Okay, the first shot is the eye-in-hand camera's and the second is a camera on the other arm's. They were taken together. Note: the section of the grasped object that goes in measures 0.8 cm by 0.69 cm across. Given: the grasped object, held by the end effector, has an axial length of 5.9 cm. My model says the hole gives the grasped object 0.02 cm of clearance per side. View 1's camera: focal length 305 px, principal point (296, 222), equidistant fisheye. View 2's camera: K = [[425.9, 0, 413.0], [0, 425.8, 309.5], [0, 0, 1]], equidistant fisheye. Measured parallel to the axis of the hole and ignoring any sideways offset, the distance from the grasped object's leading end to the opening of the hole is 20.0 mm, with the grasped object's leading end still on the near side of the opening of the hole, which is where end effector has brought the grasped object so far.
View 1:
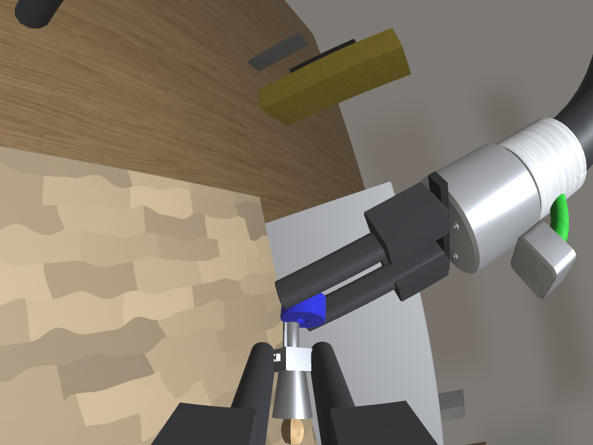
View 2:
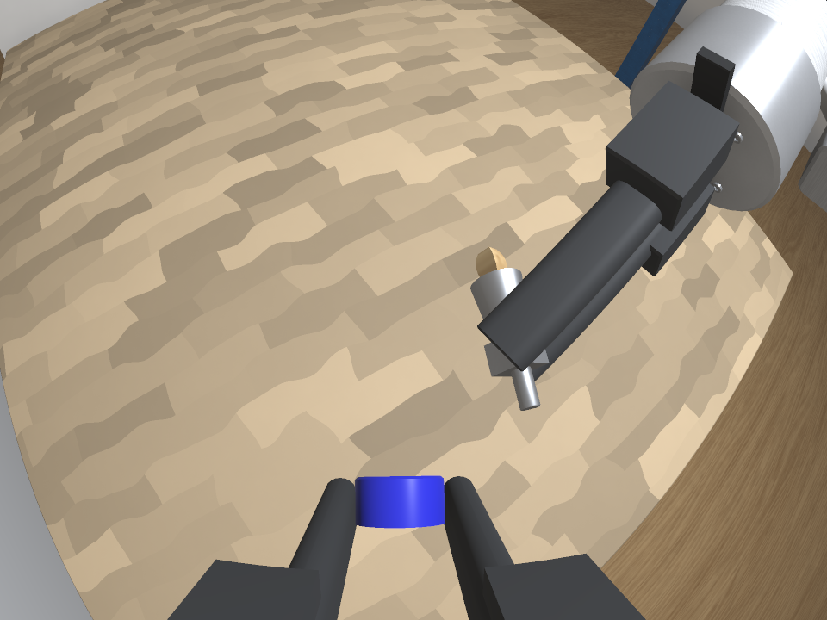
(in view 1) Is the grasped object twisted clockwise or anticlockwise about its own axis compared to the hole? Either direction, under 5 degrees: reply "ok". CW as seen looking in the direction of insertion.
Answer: Anticlockwise

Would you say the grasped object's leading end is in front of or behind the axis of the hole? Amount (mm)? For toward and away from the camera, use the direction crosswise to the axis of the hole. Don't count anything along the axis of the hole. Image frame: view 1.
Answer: 45.4 mm in front

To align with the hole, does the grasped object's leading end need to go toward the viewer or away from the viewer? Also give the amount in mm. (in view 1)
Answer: 45.4 mm away

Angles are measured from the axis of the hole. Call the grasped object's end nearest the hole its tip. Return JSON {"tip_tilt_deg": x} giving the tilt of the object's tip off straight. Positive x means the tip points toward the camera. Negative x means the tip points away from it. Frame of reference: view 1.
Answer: {"tip_tilt_deg": 8}

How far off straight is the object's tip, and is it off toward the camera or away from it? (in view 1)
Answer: 8°, toward the camera

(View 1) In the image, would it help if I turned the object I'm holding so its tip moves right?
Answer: Yes

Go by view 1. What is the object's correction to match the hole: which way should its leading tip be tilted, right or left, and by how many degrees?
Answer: Right, 4 degrees

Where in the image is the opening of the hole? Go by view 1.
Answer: (302, 321)

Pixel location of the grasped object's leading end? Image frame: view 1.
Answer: (292, 323)

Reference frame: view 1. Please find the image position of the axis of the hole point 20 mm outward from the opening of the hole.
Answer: (300, 350)

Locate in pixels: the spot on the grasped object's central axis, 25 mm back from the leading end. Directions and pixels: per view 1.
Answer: (292, 373)

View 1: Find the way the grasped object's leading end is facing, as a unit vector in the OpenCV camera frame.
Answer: [-0.01, -0.85, 0.53]

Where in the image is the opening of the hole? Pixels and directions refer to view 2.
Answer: (396, 477)

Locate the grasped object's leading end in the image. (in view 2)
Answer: (530, 408)

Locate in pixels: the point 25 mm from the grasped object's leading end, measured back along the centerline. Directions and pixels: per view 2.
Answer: (511, 337)

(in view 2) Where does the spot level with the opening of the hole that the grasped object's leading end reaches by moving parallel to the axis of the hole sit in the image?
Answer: (535, 469)

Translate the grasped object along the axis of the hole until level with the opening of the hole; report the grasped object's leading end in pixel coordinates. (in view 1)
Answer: (294, 288)
